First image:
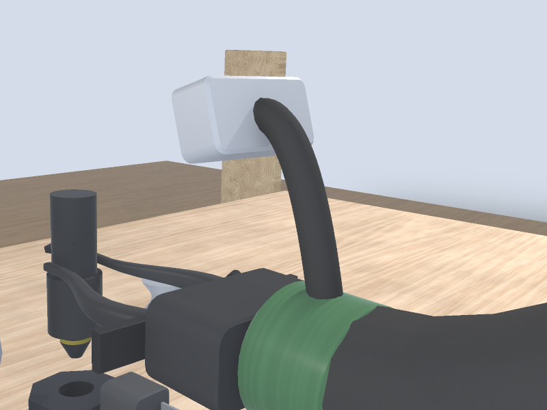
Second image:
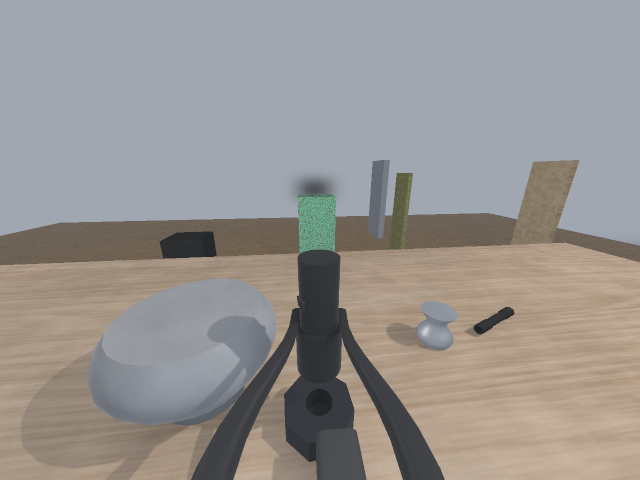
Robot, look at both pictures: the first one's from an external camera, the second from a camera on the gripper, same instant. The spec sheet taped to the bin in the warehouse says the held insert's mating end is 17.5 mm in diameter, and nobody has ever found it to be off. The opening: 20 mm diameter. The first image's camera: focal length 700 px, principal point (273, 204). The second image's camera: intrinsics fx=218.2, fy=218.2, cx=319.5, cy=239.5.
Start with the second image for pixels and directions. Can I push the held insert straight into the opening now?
Yes. It's lined up and straight, so guide it straight in.
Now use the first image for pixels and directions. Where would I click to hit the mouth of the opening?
(76, 388)
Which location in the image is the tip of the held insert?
(75, 355)
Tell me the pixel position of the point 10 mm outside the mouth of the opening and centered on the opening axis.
(75, 372)
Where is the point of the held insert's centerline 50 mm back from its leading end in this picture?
(74, 272)
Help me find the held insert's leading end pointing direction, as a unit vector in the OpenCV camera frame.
[-0.04, 0.98, 0.20]
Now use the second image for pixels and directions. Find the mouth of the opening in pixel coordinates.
(319, 401)
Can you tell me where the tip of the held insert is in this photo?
(319, 380)
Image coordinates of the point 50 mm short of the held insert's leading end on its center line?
(319, 322)
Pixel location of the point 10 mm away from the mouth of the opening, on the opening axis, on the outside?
(319, 391)
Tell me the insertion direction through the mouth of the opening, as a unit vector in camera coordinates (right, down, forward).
[0.00, 0.95, 0.30]
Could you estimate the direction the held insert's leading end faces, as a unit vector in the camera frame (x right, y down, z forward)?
[0.00, 0.95, 0.30]
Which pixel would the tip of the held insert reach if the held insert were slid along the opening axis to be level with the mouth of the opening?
(319, 401)
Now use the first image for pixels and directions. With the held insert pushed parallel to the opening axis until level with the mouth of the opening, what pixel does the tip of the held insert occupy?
(76, 388)
